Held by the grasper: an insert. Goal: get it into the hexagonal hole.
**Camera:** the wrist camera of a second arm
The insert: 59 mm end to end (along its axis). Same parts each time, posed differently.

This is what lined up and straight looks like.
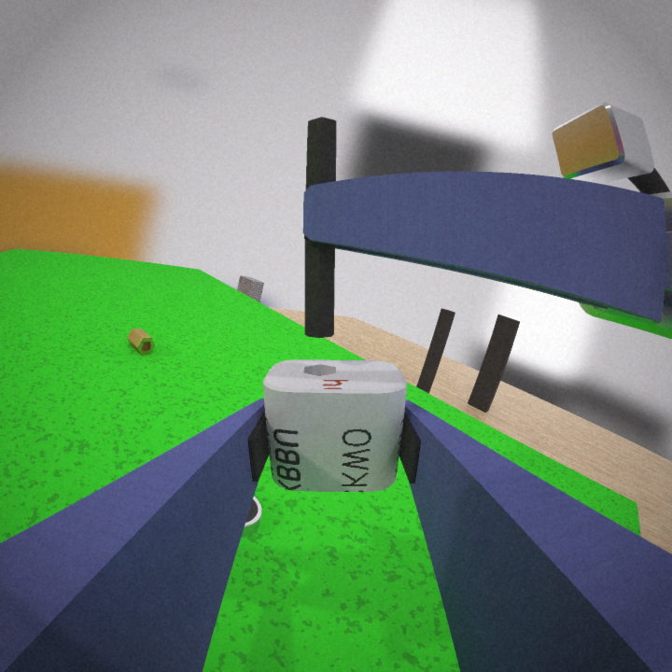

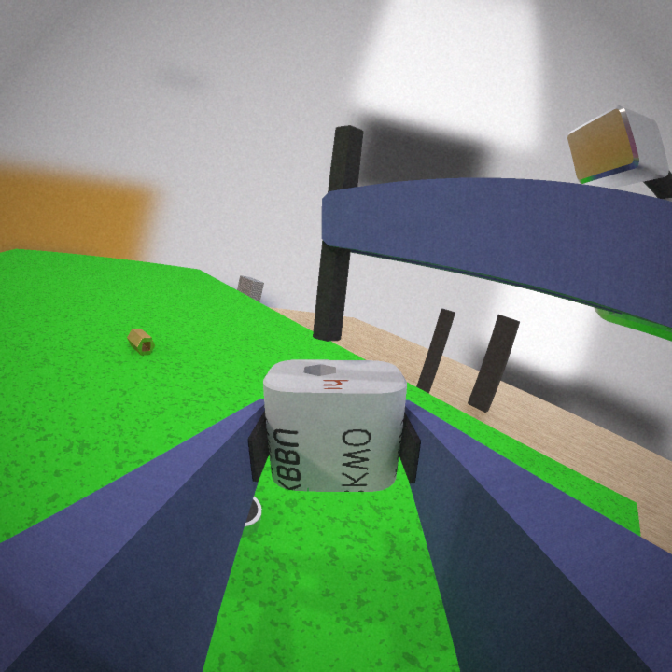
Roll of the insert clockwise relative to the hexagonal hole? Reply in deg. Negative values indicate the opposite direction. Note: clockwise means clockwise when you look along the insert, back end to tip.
-2

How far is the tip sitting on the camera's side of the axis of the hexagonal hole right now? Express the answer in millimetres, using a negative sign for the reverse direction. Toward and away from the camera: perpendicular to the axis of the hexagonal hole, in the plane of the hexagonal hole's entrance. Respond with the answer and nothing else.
-2

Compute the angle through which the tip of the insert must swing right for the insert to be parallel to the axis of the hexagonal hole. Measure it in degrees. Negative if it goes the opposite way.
5

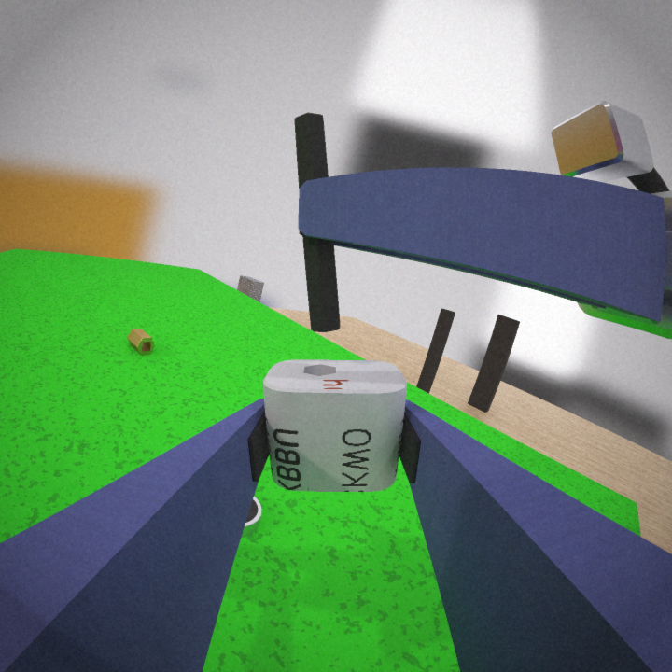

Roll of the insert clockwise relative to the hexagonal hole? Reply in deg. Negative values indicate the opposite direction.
1

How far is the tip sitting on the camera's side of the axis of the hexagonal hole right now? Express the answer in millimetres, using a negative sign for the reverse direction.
0

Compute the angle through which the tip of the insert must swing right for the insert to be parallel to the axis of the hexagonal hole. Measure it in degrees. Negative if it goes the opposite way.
-5

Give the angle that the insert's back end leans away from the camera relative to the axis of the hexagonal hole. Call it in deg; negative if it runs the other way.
0

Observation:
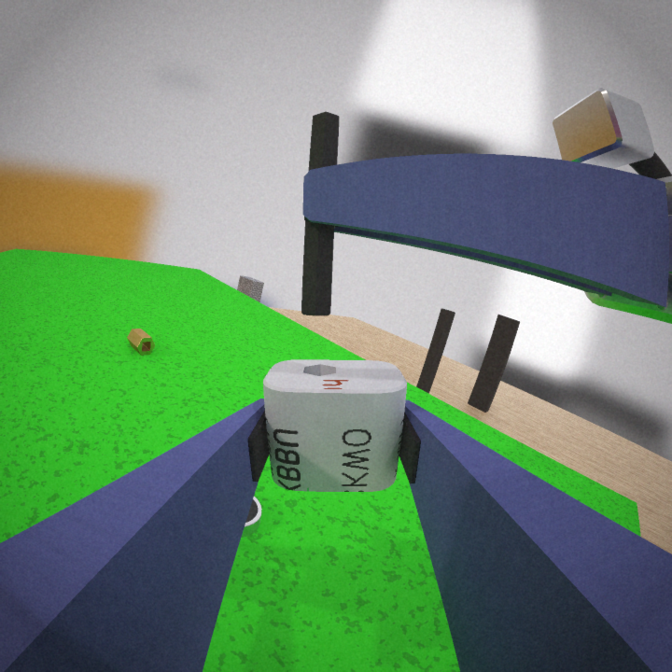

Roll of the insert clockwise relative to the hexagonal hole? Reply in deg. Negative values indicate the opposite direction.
1

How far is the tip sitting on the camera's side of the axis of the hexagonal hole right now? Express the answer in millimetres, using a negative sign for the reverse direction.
-1

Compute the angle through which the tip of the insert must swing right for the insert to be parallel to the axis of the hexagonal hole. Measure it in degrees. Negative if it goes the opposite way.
2

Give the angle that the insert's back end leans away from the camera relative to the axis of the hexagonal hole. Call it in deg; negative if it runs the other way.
5

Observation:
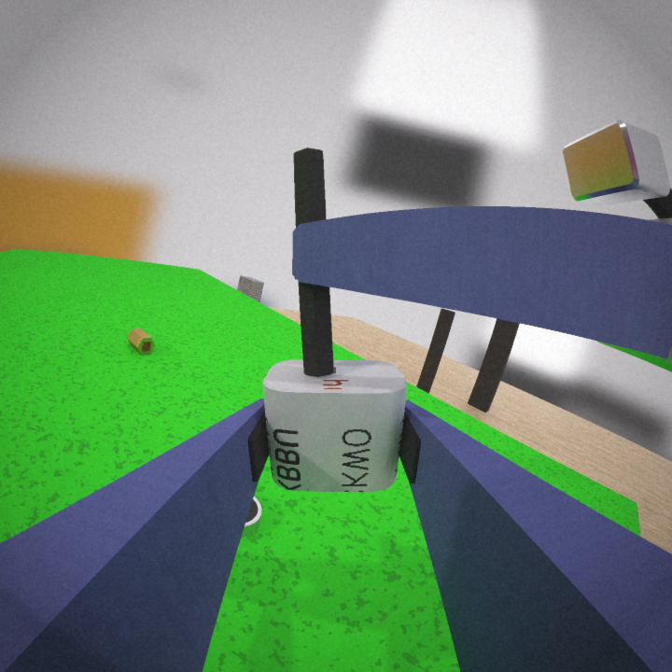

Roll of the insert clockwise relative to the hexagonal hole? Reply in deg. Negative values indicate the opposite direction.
0

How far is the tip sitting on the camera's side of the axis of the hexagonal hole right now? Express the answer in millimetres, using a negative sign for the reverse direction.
4

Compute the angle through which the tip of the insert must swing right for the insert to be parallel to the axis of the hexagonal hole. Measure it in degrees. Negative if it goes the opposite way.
-3

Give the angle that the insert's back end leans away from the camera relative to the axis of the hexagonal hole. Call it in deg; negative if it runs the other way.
4

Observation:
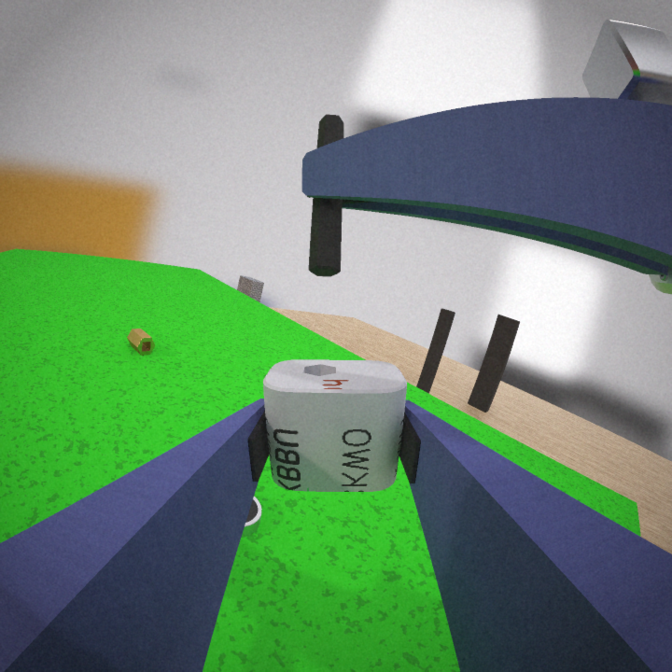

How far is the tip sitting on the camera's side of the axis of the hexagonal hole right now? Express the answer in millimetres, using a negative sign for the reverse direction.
-4

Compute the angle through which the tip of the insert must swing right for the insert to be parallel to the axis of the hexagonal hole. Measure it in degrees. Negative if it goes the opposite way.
2

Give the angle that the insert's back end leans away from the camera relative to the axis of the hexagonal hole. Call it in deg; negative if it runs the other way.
20

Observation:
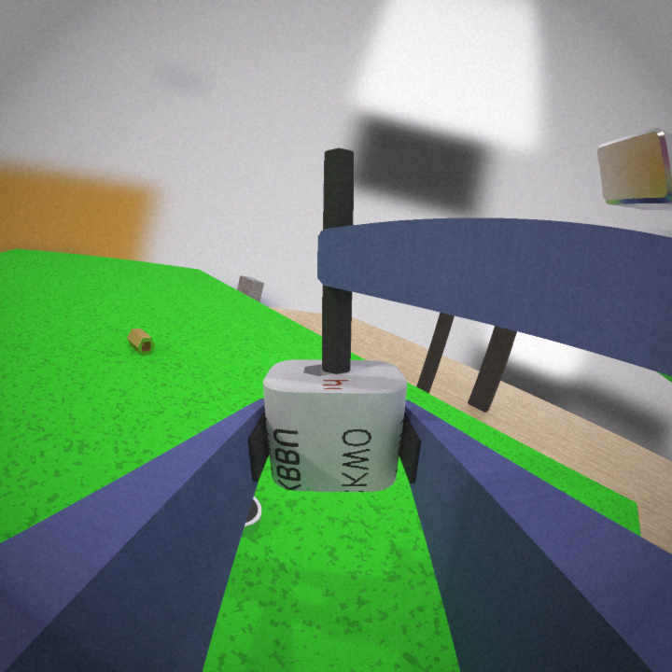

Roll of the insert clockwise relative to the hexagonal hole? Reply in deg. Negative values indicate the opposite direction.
3

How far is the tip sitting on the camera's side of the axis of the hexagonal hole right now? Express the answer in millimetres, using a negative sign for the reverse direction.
0

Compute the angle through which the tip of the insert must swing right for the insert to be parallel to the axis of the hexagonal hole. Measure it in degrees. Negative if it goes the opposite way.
0

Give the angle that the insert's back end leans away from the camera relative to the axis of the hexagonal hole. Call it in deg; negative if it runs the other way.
0

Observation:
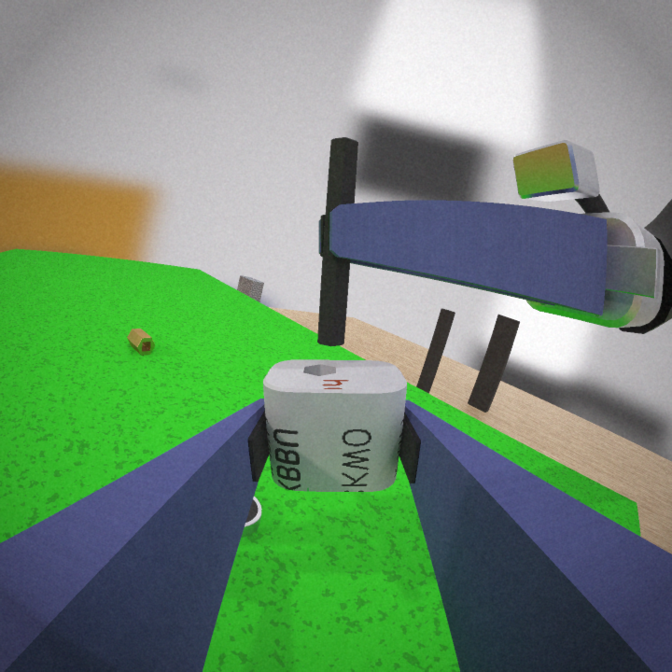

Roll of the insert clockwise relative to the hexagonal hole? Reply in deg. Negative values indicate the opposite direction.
-3

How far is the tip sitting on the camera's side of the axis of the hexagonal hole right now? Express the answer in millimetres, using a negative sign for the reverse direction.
-6

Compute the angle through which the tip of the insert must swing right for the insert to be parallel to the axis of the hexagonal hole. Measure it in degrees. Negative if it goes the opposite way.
3

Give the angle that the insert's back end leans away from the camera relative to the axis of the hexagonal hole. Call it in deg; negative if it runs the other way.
-1
